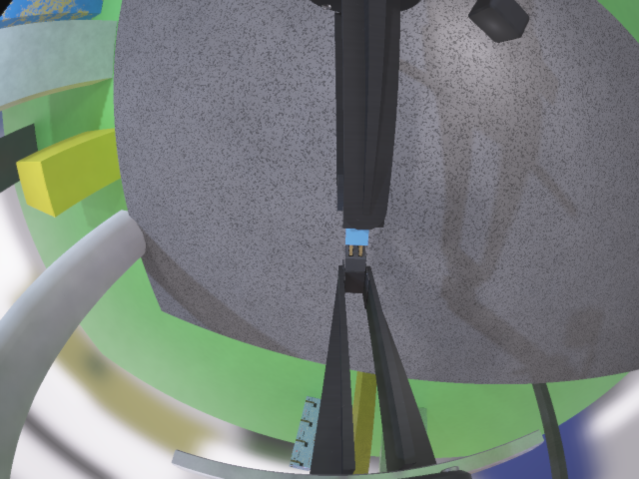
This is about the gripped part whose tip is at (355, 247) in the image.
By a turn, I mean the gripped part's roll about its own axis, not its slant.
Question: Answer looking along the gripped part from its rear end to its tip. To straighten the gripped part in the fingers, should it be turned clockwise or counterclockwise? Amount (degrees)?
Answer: counterclockwise, 9°
